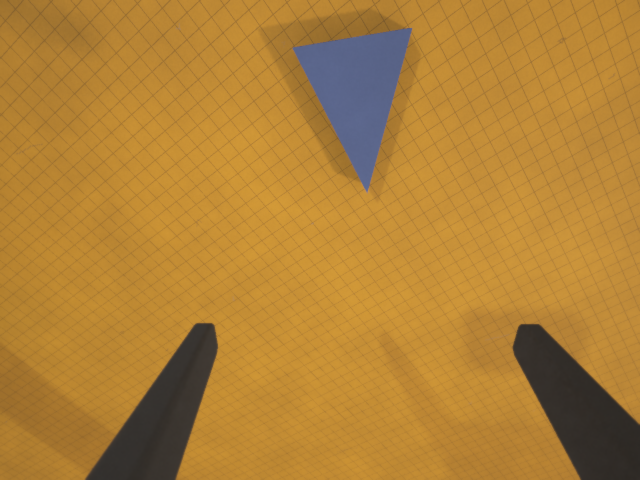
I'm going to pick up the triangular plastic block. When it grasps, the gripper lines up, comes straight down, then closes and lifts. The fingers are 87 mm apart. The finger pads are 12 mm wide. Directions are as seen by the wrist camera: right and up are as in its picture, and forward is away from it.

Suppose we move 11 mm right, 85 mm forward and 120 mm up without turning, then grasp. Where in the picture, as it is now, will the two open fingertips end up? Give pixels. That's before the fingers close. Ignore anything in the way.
[281, 61] and [452, 58]

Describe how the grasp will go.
It's held firmly, and lifts cleanly.
